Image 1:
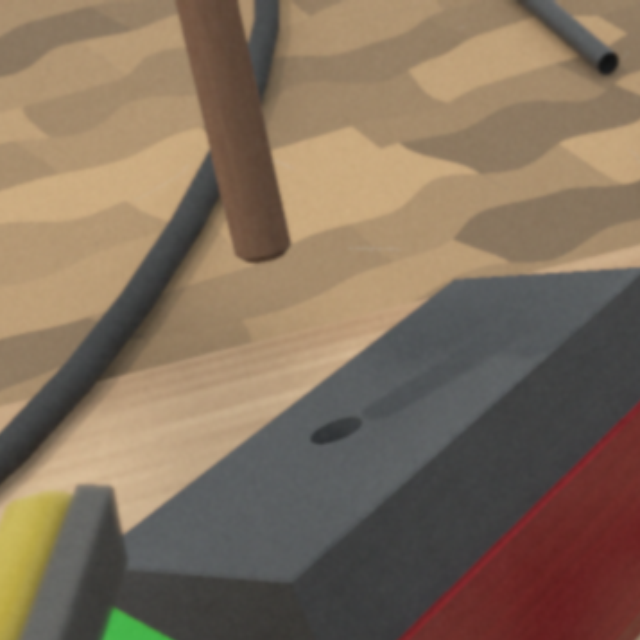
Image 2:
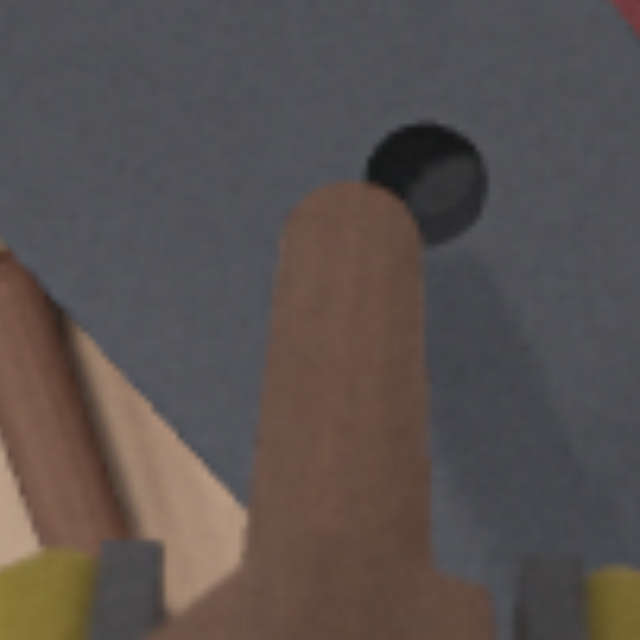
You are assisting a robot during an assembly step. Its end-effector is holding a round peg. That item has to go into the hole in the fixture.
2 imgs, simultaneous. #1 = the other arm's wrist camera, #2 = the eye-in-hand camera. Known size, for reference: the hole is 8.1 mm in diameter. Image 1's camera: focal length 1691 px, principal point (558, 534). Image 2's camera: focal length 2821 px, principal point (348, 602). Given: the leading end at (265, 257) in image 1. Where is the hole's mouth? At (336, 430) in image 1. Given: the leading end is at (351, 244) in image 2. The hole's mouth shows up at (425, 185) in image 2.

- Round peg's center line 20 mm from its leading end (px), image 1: (231, 108)
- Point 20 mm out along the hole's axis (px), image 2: (431, 227)
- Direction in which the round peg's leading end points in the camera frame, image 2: [0.01, -0.41, 0.91]
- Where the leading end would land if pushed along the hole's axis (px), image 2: (354, 181)
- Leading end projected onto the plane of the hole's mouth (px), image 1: (339, 441)
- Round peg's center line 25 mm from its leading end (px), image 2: (344, 401)

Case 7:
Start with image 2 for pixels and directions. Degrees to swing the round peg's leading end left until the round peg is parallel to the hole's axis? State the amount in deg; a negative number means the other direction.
0
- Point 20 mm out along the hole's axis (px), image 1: (285, 305)

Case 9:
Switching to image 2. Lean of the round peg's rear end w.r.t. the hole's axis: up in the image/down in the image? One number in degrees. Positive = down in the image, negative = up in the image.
9

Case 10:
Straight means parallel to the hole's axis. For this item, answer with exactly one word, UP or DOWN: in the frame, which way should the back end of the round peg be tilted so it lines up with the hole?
UP
